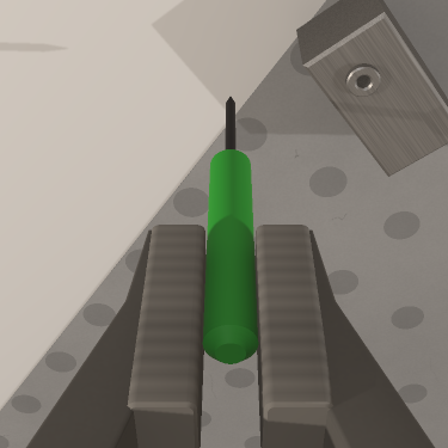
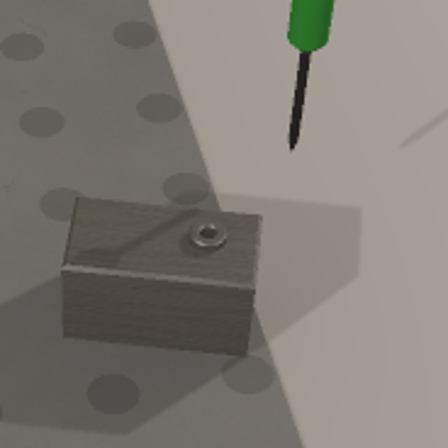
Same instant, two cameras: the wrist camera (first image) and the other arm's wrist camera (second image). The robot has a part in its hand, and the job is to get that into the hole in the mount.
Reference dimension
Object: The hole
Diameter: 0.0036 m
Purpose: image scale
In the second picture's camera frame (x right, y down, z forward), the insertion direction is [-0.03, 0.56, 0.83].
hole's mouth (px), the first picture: [363, 82]
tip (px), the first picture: [230, 96]
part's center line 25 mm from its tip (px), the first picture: [230, 151]
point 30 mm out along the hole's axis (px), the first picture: [385, 148]
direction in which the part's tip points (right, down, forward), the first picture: [0.00, -0.58, 0.82]
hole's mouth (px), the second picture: [208, 231]
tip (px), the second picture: [291, 151]
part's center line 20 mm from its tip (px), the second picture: [301, 80]
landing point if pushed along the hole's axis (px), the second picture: [291, 152]
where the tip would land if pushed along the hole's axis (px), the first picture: [230, 96]

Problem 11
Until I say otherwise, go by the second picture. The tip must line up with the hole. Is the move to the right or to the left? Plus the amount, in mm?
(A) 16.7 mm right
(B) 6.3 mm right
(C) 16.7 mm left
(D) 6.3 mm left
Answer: C

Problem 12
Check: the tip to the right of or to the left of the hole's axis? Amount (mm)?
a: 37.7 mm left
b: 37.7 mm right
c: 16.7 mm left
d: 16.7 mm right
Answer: d

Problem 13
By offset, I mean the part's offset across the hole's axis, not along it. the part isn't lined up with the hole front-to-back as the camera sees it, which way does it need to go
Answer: forward, toward the camera
